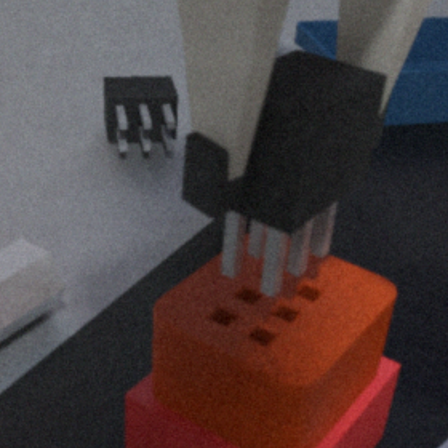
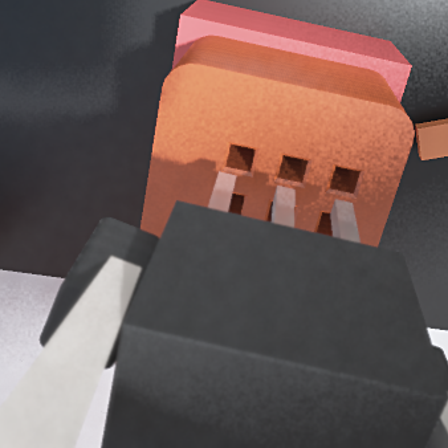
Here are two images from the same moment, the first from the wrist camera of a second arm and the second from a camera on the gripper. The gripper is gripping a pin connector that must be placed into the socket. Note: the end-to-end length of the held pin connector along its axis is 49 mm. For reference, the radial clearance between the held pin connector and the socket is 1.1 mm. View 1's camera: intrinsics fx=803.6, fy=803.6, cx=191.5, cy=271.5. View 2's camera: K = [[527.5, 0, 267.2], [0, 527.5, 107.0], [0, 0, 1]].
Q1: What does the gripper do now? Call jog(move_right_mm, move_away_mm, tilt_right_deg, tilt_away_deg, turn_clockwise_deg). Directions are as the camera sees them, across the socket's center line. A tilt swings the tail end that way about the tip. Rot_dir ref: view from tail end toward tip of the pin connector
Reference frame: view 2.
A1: jog(2.0, 0.4, 1, 0, -1)
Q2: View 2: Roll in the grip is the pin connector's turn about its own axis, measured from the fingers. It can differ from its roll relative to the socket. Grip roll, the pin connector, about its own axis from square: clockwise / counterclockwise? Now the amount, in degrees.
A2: Counterclockwise, 11 deg
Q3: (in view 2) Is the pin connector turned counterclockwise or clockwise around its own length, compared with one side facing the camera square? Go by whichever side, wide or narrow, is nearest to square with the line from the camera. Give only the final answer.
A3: Clockwise
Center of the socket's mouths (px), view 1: (267,302)
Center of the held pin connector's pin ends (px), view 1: (276,262)
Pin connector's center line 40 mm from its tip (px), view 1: (295,119)
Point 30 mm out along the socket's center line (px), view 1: (279,205)
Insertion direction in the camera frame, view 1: [-0.05, 0.82, 0.57]
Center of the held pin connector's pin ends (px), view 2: (276,220)
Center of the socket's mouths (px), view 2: (286,193)
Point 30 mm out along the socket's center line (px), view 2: (286,277)
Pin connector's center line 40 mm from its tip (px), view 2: (266,377)
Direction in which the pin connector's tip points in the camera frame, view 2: [0.05, -0.33, 0.94]
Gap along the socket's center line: 1.20 cm
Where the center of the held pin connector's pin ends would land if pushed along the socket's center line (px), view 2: (277,192)
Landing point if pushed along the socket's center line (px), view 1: (271,299)
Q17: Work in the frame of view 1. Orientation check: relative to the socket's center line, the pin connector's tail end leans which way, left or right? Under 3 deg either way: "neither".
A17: neither
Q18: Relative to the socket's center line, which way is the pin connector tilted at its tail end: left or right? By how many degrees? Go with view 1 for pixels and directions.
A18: 0 deg
